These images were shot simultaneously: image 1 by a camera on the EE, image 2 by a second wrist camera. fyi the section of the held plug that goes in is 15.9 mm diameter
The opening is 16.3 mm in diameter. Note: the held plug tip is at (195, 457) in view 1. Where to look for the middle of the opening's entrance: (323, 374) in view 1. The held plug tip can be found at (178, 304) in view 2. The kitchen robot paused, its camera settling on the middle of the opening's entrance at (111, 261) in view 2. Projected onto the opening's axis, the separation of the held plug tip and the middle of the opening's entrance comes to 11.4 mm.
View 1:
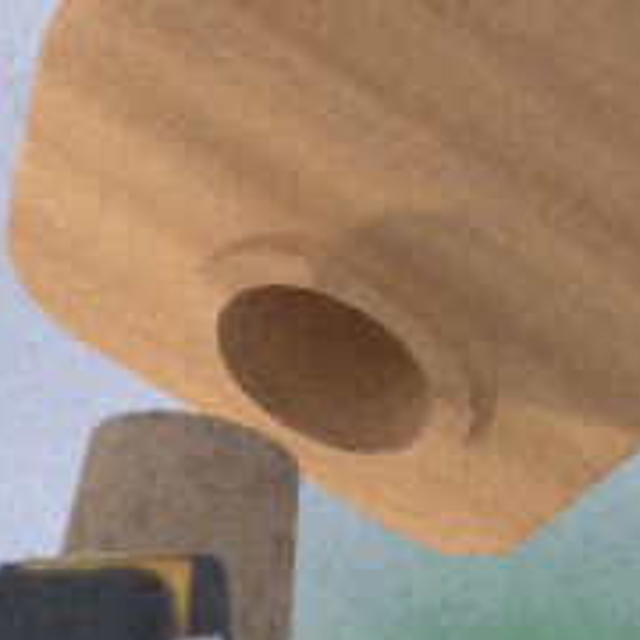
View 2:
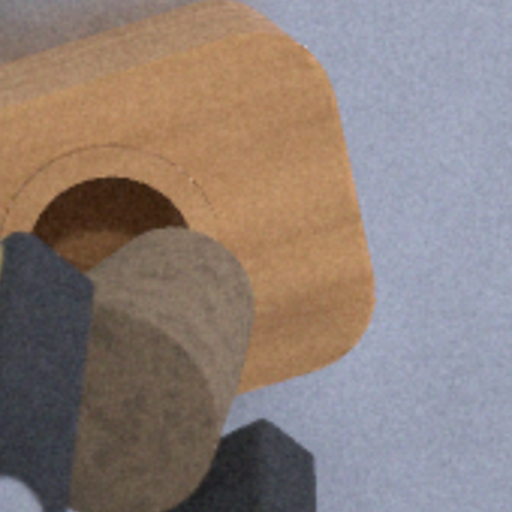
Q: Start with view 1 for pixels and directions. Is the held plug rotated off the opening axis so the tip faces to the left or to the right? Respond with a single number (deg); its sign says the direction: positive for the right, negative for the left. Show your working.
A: Tip at (195, 457)
10 mm back along its center line: (171, 606)
If it were straight, that would be at (126, 583)
The difference has a component of 50.0 px to the right
At about 15.89 px/mm, that's 50.0 / 15.89 = 3.1 mm
Its tail end leans asin(3.1 / 10) = 18° that way, so its tip points to the left
So: -18

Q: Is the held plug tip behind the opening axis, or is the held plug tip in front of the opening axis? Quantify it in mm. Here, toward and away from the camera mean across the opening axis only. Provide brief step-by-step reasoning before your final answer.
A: View 1: tip at (195, 457), opening at (323, 374)
View 2: tip at (178, 304), opening at (111, 261)
Let g be the gap along the axis, d the offset away from view 1's camera, and s the offset to the right in view 1
s ≈ -4.9 mm
In view 1 it looks 8.3 mm out along the axis: 0.83 g + 0.55 d + 0.02 s = 8.3
In view 2 it looks 4.7 mm out along the axis: 0.31 g - 0.94 d + 0.16 s = 4.7
Solving: g = 11.5 mm, d = -2.0 mm
So: 2.0 mm in front

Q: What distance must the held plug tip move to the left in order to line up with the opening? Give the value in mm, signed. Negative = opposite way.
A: -4.9

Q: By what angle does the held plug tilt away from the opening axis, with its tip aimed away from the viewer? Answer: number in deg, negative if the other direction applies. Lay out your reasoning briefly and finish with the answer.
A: If it were straight, the held plug would be seen about 62° from end-on
It's seen about 68° from end-on
Its tail end leans 68 - 62 = 6° away from the viewer, so its tip points toward the viewer
So: -6

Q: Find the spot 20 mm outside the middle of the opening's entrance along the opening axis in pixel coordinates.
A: (197, 614)

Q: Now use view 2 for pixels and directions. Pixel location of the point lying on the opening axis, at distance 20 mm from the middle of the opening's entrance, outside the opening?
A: (124, 337)

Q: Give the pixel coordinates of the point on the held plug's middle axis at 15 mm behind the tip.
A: (134, 370)

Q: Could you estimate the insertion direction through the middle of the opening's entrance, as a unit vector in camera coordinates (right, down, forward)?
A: [-0.11, -0.47, 0.88]

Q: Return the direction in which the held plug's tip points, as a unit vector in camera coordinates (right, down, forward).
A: [0.23, -0.47, 0.85]

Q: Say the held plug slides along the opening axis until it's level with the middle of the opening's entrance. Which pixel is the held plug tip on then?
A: (166, 263)

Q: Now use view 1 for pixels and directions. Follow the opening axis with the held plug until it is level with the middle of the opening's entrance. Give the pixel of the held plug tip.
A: (269, 322)
